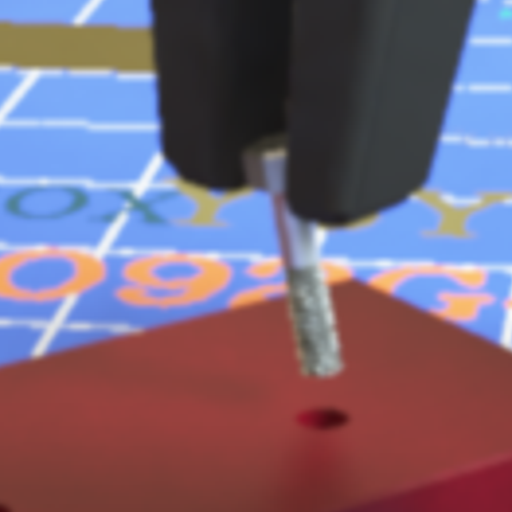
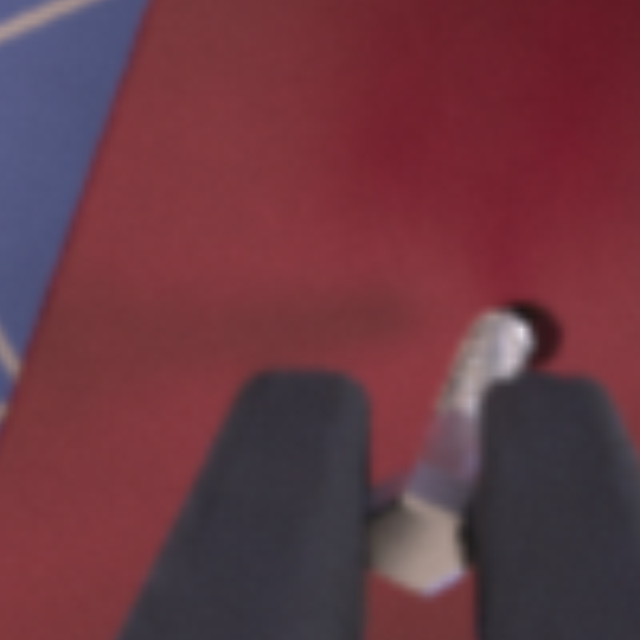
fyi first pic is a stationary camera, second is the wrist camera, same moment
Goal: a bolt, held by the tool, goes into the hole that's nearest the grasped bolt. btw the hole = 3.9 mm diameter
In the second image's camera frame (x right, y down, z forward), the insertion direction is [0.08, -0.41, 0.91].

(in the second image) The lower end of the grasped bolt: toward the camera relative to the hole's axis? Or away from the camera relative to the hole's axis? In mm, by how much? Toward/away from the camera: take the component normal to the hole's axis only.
toward, 1.3 mm

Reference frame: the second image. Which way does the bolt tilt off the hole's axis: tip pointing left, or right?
right

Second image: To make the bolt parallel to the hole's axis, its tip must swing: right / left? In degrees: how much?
left, 8°

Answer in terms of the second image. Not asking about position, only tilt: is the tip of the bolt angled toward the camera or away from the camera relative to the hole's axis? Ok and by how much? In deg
toward, 6°

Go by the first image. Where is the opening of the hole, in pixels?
(322, 418)

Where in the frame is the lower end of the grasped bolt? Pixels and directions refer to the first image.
(321, 370)

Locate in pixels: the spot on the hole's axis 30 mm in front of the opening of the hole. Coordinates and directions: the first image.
(323, 12)

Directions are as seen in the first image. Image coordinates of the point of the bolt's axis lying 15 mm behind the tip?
(284, 173)

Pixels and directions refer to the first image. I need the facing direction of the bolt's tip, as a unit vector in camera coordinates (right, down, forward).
[0.17, 0.95, 0.27]

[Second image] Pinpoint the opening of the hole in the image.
(523, 336)

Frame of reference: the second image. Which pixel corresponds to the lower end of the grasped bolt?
(498, 338)

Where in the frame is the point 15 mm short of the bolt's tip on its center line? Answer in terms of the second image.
(425, 518)

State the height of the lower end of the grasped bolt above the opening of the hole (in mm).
3.0 mm

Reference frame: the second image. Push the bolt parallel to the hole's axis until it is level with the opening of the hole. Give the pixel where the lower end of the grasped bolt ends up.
(502, 309)

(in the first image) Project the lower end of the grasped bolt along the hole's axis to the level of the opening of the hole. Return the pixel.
(321, 409)

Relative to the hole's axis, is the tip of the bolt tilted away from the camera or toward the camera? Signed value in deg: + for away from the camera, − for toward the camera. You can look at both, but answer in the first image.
-1

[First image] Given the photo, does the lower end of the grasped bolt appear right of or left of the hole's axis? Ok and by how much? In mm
left, 0.1 mm
